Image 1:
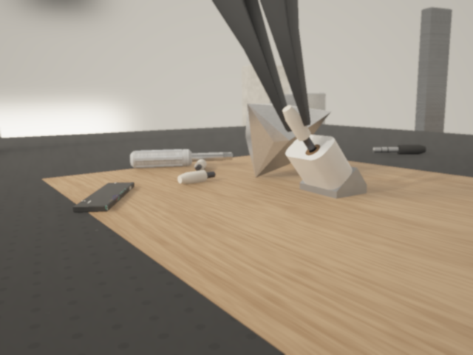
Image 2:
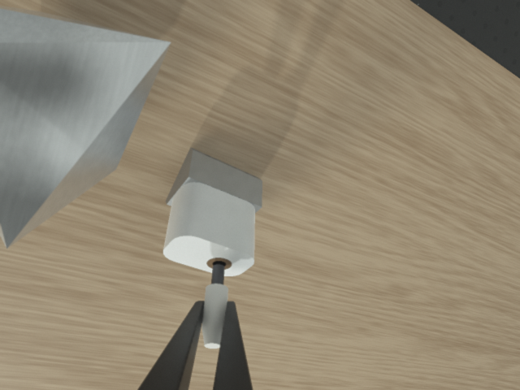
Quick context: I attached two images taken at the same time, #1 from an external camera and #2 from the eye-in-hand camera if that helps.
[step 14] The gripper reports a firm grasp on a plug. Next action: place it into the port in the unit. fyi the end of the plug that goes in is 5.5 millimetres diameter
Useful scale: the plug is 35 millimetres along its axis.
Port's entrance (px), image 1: (312, 149)
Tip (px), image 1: (311, 148)
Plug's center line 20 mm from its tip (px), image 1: (298, 126)
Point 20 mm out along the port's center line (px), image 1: (298, 127)
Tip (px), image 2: (218, 265)
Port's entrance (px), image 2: (219, 263)
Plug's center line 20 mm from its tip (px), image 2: (215, 308)
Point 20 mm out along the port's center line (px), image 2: (216, 306)
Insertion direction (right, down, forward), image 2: [0.00, -0.78, 0.63]
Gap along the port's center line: 1.1 mm
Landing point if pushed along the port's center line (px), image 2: (219, 263)
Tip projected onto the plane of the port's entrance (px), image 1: (312, 149)
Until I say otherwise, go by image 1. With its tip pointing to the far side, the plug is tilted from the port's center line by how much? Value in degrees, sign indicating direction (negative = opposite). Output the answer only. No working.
0.0
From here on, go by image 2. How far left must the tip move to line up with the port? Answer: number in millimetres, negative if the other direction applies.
-0.2
